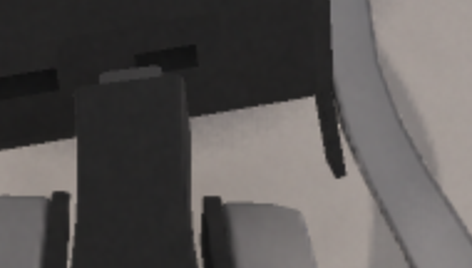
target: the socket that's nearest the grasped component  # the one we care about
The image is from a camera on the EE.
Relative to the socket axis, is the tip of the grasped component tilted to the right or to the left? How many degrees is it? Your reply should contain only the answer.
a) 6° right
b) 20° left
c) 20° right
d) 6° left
a
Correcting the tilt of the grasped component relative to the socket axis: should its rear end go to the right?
Yes
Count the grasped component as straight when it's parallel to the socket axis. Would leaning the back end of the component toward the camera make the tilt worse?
Yes
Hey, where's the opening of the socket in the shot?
(166, 60)
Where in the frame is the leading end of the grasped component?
(131, 77)
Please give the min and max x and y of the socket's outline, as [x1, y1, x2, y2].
[134, 44, 198, 77]
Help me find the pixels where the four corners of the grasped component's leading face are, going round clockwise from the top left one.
(105, 71), (155, 65), (157, 83), (108, 89)
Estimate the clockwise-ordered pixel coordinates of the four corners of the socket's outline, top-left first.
(134, 54), (196, 44), (198, 66), (137, 77)
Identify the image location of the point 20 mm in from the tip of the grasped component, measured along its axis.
(134, 168)
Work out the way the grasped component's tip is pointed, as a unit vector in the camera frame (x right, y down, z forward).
[0.00, -0.35, 0.94]
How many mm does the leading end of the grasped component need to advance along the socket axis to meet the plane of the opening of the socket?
2.3 mm
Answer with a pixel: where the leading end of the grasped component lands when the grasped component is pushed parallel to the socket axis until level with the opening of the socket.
(128, 66)
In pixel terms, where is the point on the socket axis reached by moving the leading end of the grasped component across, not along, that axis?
(170, 71)
